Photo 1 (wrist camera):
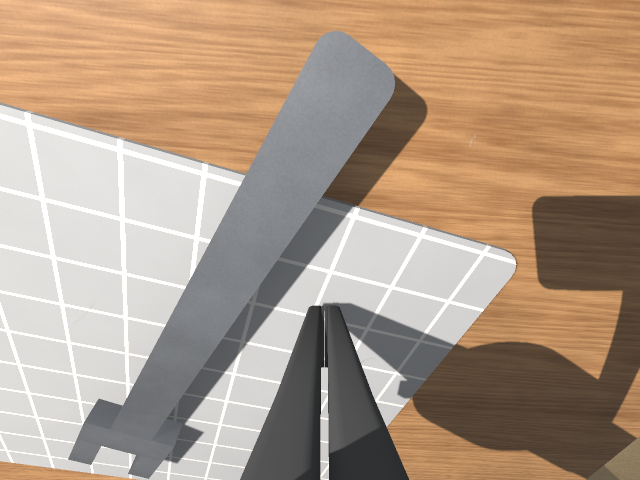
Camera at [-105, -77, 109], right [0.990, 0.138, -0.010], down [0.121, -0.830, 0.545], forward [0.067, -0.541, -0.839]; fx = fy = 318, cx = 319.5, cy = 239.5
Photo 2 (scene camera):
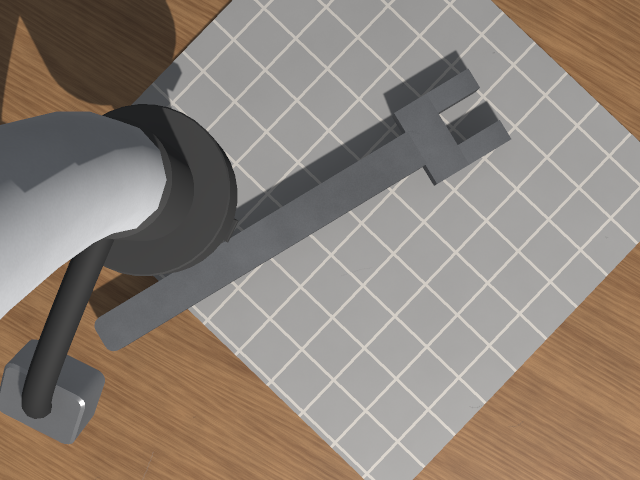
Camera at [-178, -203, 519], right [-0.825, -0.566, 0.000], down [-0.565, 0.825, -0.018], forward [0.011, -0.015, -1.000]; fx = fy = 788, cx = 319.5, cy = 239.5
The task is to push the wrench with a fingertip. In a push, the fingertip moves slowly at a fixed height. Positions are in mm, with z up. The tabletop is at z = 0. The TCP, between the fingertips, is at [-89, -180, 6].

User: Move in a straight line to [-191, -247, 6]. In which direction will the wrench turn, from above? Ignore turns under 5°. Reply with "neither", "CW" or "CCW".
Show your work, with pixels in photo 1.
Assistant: The push goes from [324, 308] to [122, 376].
In photo 1, it goes mostly left.
The center of mass is at [176, 357].
The push's line passes through the center of mass.
Pushing left, through the center of mass, slides it with almost no turn.
Answer: neither

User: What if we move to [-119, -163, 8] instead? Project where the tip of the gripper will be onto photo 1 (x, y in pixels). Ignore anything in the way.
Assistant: [258, 275]
